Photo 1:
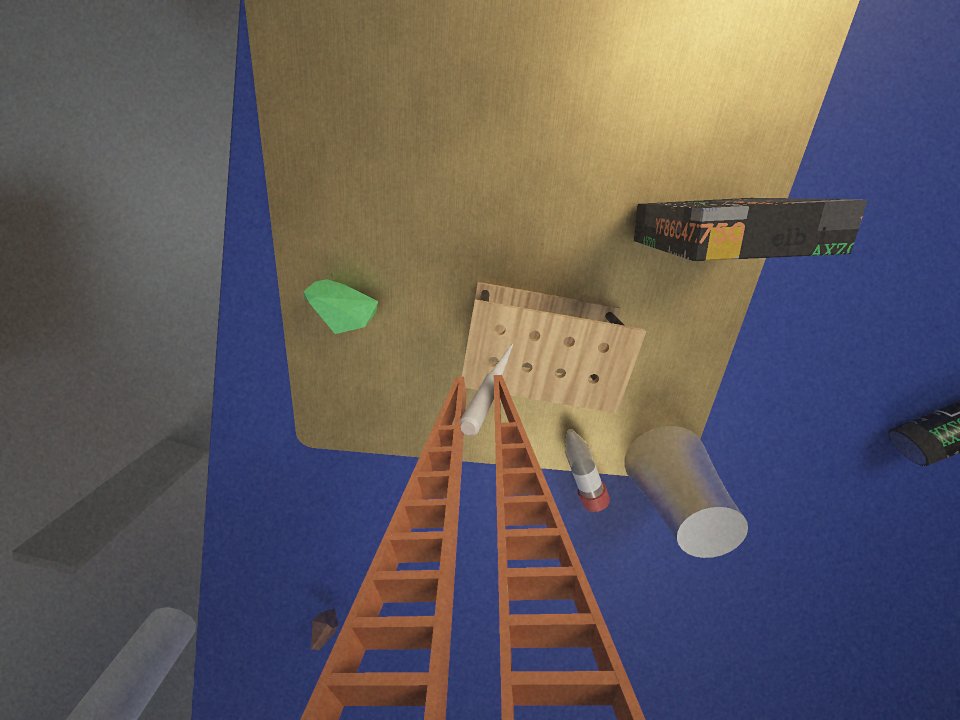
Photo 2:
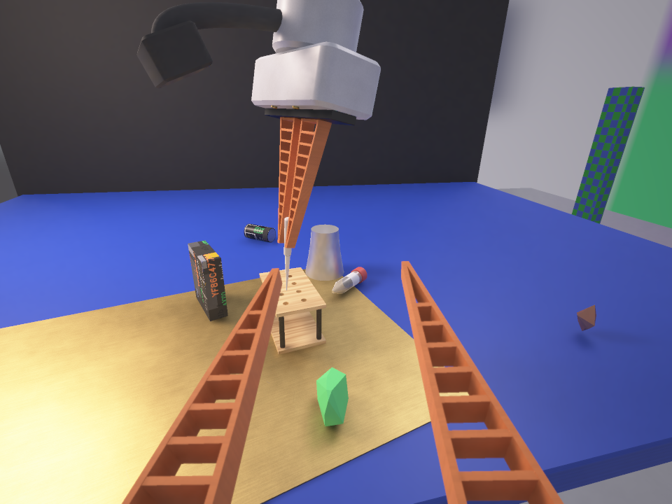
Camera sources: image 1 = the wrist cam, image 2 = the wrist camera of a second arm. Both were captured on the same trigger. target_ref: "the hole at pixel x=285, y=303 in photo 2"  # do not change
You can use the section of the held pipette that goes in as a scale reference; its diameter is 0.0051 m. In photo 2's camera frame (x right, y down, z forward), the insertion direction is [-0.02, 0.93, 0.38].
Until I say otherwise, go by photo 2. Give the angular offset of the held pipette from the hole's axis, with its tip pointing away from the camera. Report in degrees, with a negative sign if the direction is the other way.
12

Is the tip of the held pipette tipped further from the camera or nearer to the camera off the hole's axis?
Further

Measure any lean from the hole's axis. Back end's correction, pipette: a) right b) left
b

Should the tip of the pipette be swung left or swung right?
It should be swung right.

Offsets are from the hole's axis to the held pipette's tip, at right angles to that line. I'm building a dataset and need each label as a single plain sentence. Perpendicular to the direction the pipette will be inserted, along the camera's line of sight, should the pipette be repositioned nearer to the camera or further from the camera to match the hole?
It should be repositioned nearer to the camera.
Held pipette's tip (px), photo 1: [512, 344]
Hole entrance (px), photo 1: [499, 329]
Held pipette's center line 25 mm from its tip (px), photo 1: [502, 363]
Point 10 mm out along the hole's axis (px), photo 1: [500, 336]
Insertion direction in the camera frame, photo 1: [0.04, -0.39, 0.92]
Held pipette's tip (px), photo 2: [286, 290]
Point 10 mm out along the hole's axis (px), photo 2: [285, 294]
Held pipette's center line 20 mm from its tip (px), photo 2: [287, 273]
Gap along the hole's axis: 11 mm
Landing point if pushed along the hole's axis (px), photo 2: [287, 299]
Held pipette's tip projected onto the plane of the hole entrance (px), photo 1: [511, 337]

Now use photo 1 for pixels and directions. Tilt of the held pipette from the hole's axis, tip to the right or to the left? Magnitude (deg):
12 degrees right
